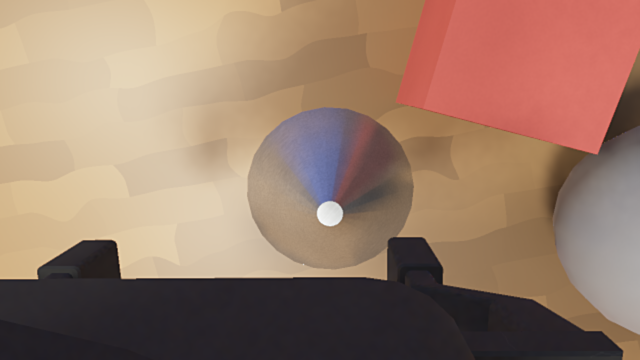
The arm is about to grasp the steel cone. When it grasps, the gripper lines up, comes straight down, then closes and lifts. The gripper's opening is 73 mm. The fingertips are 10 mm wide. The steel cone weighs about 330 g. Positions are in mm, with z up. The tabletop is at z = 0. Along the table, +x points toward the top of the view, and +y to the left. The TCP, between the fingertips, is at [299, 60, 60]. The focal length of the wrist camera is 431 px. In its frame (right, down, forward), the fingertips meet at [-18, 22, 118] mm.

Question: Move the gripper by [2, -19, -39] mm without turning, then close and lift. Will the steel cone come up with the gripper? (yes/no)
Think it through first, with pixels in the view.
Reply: Open fingertips: [223, 215] and [426, 213]
Their height above the table: 21 mm
Way in: clear.
The fingers overlap it by 10 mm from their tips.
They meet a corner or a slope.
That's too steep for friction to hold.
Answer: no

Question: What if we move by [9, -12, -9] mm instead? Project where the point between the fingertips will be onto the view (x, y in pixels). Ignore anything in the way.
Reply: [297, 219]

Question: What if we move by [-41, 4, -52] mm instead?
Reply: [268, 305]
